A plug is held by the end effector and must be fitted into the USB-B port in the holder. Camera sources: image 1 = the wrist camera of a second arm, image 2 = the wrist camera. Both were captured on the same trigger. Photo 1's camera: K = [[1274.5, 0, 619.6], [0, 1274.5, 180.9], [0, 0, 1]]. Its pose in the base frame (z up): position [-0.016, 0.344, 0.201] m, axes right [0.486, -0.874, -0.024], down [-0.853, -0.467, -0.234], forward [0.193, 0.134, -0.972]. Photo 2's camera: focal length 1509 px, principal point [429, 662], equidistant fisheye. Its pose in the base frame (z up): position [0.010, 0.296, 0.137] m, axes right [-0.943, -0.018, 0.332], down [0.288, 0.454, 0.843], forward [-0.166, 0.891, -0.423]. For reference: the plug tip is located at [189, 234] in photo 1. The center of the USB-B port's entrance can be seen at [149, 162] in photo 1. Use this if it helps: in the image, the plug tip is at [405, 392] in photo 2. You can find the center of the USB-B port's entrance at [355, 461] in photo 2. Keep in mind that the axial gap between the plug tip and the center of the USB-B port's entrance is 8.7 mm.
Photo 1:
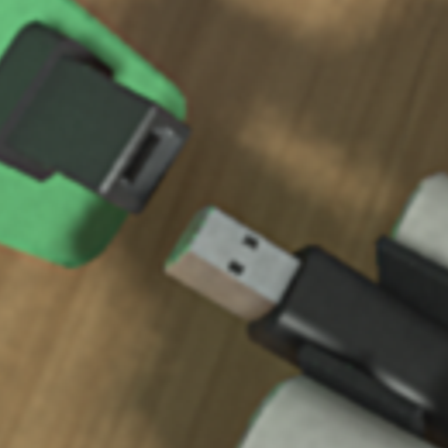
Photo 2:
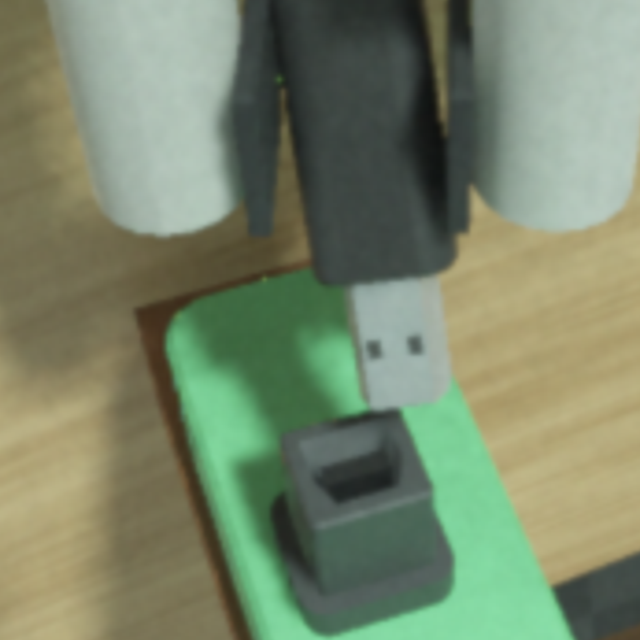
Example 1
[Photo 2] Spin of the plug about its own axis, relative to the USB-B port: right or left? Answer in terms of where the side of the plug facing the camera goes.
Left
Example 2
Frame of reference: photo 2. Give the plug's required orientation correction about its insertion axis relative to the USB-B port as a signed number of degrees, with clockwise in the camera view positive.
-19.4°
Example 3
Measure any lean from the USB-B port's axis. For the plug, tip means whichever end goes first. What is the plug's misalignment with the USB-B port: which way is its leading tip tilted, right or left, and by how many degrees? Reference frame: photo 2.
Right, 5.3 degrees
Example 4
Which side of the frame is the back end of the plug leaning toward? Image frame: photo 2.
Left
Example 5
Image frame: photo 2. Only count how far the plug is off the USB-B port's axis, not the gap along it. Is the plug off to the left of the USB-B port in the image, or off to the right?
It's off to the right.
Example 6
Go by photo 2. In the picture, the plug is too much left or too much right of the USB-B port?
Too much right
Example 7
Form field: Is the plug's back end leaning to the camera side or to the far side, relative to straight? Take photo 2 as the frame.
The back end leans 31.8° to the far side.
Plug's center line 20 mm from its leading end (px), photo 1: [334, 323]
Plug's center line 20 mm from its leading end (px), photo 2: [374, 176]
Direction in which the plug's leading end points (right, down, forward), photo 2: [0.13, 0.84, 0.52]
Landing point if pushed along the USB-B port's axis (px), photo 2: [407, 448]
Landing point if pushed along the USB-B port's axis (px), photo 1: [125, 199]
